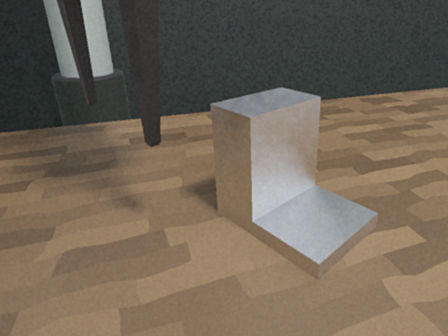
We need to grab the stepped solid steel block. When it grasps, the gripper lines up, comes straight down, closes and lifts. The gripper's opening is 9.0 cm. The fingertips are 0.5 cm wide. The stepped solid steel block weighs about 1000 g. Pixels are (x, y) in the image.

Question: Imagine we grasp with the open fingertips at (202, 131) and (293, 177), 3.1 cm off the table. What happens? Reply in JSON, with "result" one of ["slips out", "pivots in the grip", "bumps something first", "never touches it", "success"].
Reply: {"result": "success"}
